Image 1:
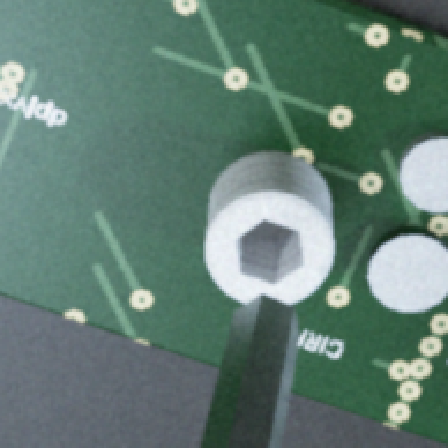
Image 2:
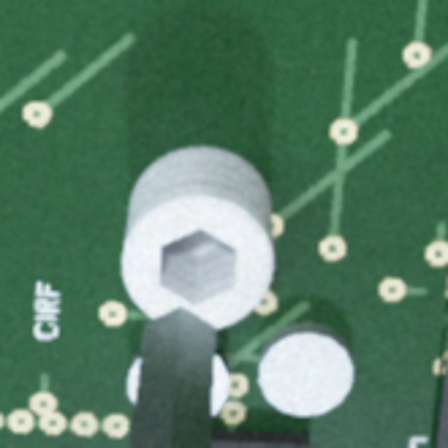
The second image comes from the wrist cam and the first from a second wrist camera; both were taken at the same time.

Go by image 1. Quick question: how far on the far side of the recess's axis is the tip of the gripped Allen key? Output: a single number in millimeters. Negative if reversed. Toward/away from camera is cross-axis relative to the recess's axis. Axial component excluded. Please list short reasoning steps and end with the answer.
Image 1: tip at [267, 322], recess at [269, 252]
Image 2: tip at [178, 341], recess at [197, 267]
Let g be the gap along the axis, d the offset away from image 1's camera, and s the offset to the right in image 1
s ≈ -0.1 mm
In image 1 it looks 5.4 mm out along the axis: 0.51 g + 0.86 d = 5.4
In image 2 it looks -1.0 mm across the axis (right is positive): -0.94 d + 0.34 s = -1.0
Solving: g = 8.9 mm, d = 1.0 mm
Answer: 1.0
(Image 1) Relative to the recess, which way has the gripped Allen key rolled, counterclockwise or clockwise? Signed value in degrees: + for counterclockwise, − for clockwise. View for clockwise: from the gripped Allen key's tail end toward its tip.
0
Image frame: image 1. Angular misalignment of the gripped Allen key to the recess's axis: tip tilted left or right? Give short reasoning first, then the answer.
Tip at [267, 322]
10 mm back along its center line: [252, 395]
If it were straight, that would be at [266, 399]
The difference has a component of 14.1 px left
At about 13.47 px/mm, that's 14.1 / 13.47 = 1.0 mm
Its tail end leans asin(1.0 / 10) = 6° that way, so its tip points right
Answer: right
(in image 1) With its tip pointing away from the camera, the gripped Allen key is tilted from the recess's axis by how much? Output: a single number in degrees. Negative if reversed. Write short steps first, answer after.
If it were straight, the gripped Allen key would be seen about 33° from end-on
It's seen about 31° from end-on
Its tail end leans 33 - 31 = 2° toward the camera, so its tip points away from the camera
Answer: 2
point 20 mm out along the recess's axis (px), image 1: [267, 396]
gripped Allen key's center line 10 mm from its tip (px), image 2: [172, 419]
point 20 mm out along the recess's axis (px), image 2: [188, 443]
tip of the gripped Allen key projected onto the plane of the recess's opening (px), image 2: [183, 270]
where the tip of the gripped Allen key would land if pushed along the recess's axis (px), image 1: [268, 263]
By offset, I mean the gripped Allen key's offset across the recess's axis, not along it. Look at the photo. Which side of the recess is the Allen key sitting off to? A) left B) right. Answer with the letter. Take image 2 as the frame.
A
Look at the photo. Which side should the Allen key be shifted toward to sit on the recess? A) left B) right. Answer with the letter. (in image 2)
B
